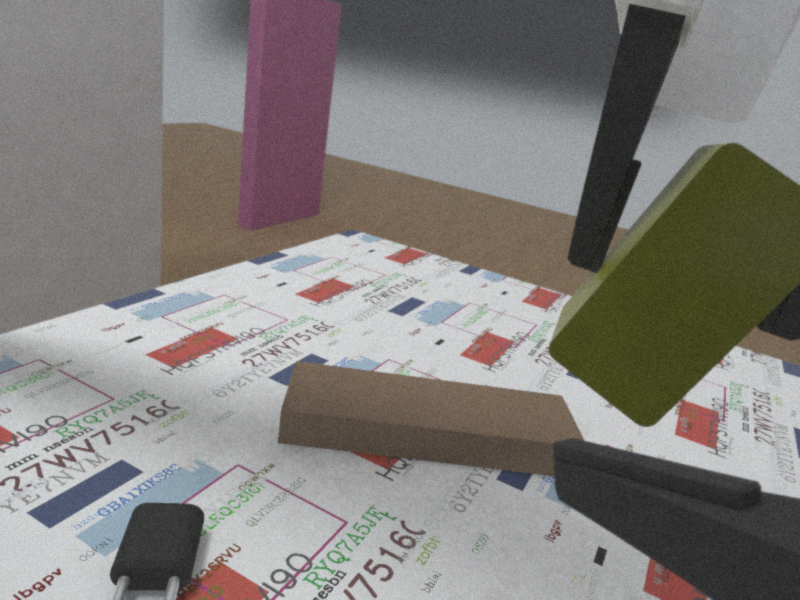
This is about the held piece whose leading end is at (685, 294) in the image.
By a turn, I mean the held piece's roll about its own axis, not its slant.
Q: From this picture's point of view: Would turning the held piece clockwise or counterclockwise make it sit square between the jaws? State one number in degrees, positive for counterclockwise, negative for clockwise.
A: 19
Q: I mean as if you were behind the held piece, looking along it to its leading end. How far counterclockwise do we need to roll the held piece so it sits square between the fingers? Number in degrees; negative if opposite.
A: -19
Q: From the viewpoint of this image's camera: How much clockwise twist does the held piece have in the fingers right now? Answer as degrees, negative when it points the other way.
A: 19
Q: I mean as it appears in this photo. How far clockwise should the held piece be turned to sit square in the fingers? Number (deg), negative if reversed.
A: -19
